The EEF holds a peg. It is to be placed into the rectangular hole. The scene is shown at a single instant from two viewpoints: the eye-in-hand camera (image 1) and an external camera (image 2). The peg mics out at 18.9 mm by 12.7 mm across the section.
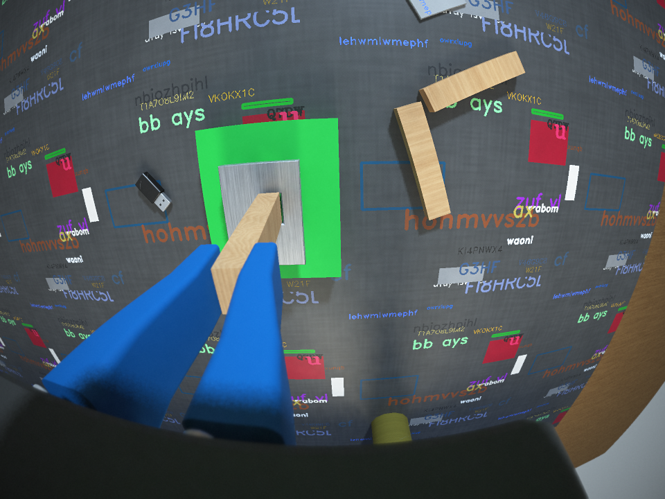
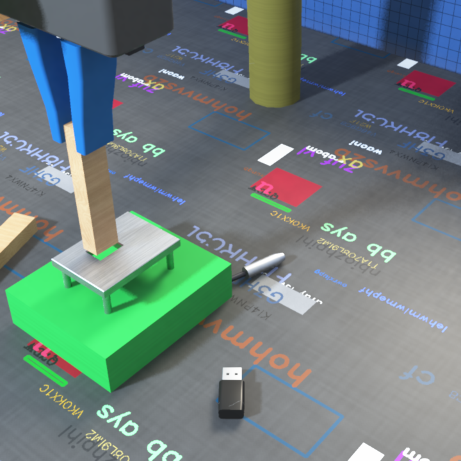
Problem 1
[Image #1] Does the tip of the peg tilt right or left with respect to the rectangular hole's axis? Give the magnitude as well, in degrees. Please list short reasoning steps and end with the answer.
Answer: Tip at [270, 208]
50 mm back along its center line: [254, 243]
If it were straight, that would be at [249, 240]
The difference has a component of 4.4 px right
At about 2.11 px/mm, that's 4.4 / 2.11 = 2.1 mm
Its back end leans asin(2.1 / 50) = 2° that way, so its tip points left
=> 2° left
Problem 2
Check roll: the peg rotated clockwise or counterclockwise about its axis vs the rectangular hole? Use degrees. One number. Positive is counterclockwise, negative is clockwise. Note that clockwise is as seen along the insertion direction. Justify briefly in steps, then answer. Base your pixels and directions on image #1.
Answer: Across its tip, its midline runs from [260, 208] to [280, 207]
Matched to the rectangular hole, that would run from [260, 208] to [280, 207]
So it's rolled about 0°
=> 0
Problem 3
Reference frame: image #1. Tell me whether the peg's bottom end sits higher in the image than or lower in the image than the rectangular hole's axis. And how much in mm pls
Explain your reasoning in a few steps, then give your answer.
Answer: Tip at [270, 208], rectangular hole at [271, 209]
Gap along the axis ≈ 3.8 mm
Pushed straight in, it lands at [271, 206]
Its miss has a component of 3.4 px up in the image
Scale that way ≈ 1.55 px/mm
Offset = 3.4 / 1.55 = 2.2 mm
=> 2.2 mm higher
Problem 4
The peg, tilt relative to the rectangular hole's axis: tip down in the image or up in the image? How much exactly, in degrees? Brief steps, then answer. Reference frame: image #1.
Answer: Tip at [270, 208]
50 mm back along its center line: [254, 243]
If it were straight, that would be at [249, 240]
The difference has a component of 2.3 px down in the image
At about 2.04 px/mm, that's 2.3 / 2.04 = 1.1 mm
Its back end leans asin(1.1 / 50) = 1° that way, so its tip points up in the image
=> 1° up
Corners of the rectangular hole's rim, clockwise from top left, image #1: [259, 195], [280, 193], [283, 223], [262, 224]
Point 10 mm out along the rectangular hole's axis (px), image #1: [268, 214]
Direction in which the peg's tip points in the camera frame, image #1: [-0.04, -0.44, 0.90]
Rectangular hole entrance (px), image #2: [104, 248]
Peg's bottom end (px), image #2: [101, 245]
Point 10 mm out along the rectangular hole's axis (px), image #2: [102, 236]
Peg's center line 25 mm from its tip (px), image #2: [96, 213]
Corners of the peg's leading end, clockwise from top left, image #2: [83, 248], [105, 235], [118, 242], [96, 255]
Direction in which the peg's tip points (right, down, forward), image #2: [0.03, 0.82, 0.57]
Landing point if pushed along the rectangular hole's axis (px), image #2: [101, 249]
